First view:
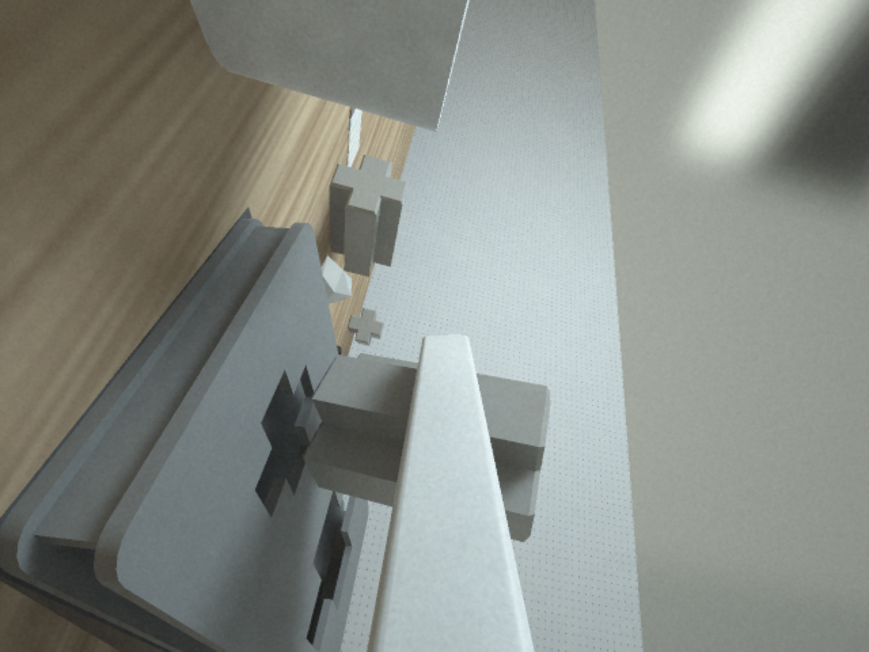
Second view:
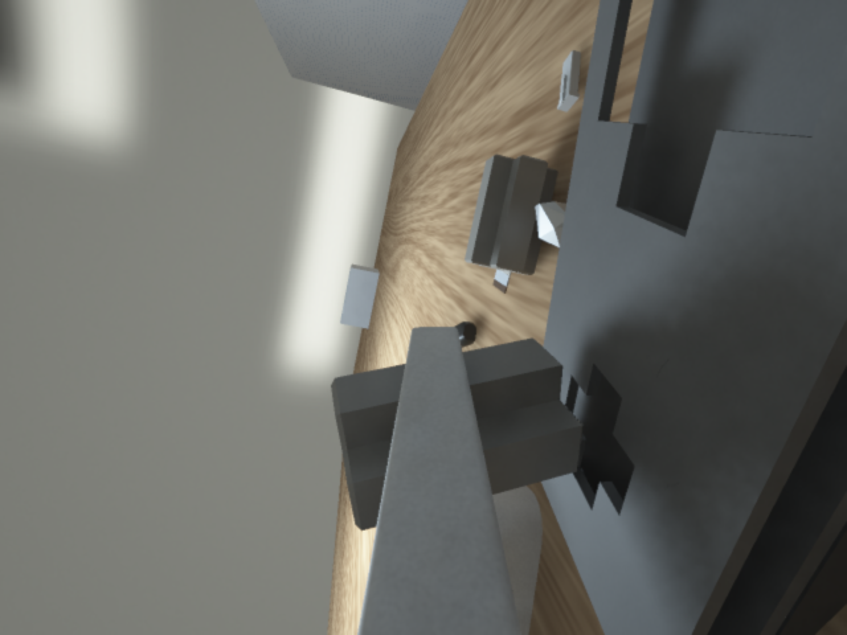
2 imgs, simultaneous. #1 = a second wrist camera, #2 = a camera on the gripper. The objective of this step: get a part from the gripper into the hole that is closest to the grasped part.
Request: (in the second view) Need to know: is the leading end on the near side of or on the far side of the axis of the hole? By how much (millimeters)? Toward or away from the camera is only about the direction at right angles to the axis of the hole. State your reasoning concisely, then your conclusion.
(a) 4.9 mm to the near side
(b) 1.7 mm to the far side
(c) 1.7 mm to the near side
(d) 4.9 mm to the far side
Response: The second view: leading end at [546, 404], hole at [592, 437]
The first view: leading end at [337, 415], hole at [289, 436]
Let g be the gap along the axis, d the offset away from the second view's camera, and s the offset downward in the second view
s ≈ -8.0 mm
In the second view it looks 9.6 mm out along the axis: 0.91 g + 0.42 d + 0.02 s = 9.6
In the first view it looks -6.2 mm across the axis (down is positive): -0.98 d + 0.18 s = -6.2
Solving: g = 8.5 mm, d = 4.9 mm
Answer: d

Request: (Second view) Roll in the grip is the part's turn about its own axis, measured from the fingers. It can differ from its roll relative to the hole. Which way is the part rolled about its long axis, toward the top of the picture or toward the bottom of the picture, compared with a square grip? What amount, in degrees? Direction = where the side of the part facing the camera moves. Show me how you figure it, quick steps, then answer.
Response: Across its leading end, its midline runs from [543, 450] to [550, 353]
Square in the fingers, that would run from [539, 443] to [555, 359]
So it's rolled about 9° toward the top of the picture
Answer: 9 degrees up

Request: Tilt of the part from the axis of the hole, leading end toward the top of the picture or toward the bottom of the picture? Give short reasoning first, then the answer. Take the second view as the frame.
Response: Leading end at [546, 404]
50 mm back along its center line: [345, 452]
If it were straight, that would be at [342, 410]
The difference has a component of 41.9 px toward the bottom of the picture
At about 4.46 px/mm, that's 41.9 / 4.46 = 9.4 mm
Its back end leans asin(9.4 / 50) = 11° that way, so its leading end points toward the top of the picture
Answer: up

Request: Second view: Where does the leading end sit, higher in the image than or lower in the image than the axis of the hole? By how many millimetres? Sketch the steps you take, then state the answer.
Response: Leading end at [546, 404], hole at [592, 437]
Gap along the axis ≈ 8.5 mm
Pushed straight in, it lands at [579, 403]
Its miss has a component of 34.0 px toward the top of the picture
Scale that way ≈ 4.27 px/mm
Offset = 34.0 / 4.27 = 8.0 mm
Answer: 8.0 mm higher

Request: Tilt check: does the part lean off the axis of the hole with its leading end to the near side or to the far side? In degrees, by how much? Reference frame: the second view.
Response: 5 degrees to the far side

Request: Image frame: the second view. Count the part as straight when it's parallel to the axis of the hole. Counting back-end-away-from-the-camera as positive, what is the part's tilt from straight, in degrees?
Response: -5 degrees
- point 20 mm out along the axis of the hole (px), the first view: [374, 445]
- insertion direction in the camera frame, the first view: [-0.99, -0.09, 0.06]
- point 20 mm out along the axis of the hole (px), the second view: [509, 440]
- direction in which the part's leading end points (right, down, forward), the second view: [0.96, -0.18, 0.20]
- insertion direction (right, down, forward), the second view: [1.00, -0.01, 0.08]
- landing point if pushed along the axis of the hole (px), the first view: [304, 412]

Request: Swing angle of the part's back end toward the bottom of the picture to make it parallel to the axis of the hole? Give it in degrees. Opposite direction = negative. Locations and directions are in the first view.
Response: -6

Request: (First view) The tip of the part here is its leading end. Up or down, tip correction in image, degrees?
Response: Down 6°

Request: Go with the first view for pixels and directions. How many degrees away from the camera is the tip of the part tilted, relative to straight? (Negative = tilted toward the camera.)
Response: 10°

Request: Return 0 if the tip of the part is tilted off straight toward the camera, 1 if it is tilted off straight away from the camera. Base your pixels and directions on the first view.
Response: 1
